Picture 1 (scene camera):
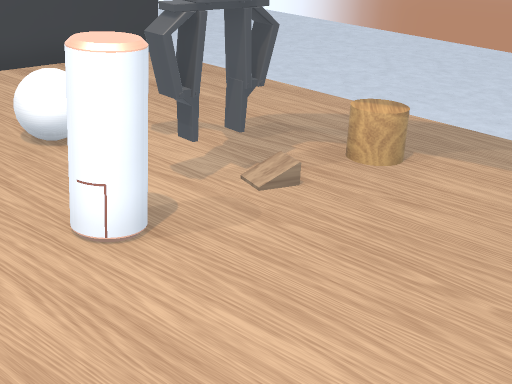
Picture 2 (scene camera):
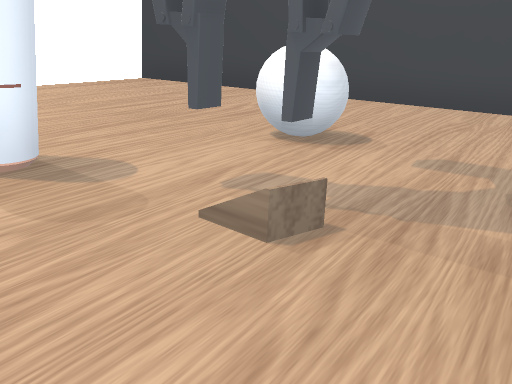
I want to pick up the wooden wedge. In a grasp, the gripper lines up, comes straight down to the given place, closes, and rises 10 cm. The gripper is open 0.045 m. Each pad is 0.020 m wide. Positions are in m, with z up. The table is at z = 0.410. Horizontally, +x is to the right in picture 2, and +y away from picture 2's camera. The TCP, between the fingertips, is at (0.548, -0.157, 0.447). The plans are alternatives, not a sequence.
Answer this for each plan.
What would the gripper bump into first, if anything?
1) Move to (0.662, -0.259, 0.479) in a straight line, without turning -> Nothing
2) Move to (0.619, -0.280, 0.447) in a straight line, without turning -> The wooden cylinder
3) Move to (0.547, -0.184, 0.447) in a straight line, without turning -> Nothing
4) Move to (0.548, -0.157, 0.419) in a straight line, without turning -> Nothing
